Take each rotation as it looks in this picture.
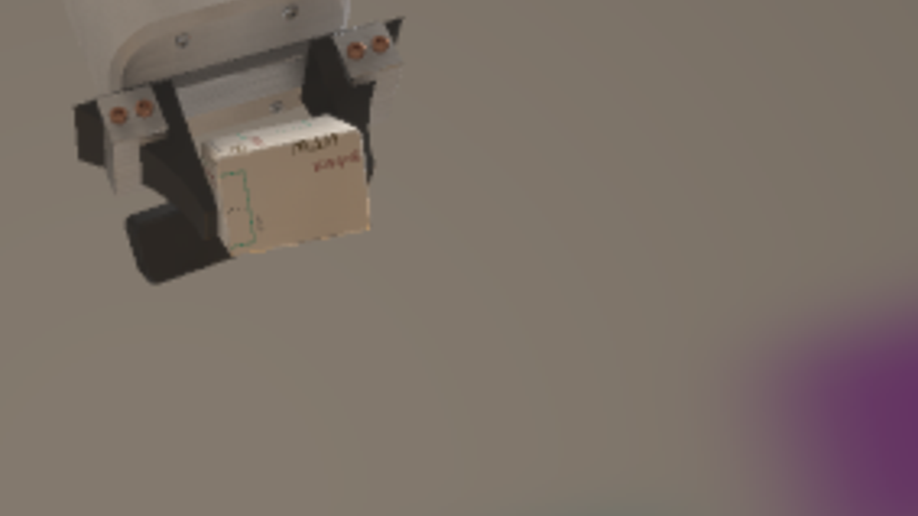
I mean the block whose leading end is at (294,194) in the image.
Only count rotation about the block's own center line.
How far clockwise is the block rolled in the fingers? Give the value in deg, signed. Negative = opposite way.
3

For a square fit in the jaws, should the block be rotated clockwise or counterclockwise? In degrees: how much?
3° counterclockwise

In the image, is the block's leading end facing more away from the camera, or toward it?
toward
